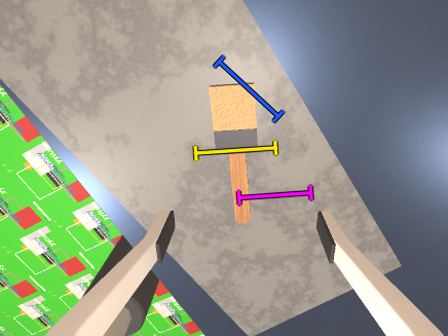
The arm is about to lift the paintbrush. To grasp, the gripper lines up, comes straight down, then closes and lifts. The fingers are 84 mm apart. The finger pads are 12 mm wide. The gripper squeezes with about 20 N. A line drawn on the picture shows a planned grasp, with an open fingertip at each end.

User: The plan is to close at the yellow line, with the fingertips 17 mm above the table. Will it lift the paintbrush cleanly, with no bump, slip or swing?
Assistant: No
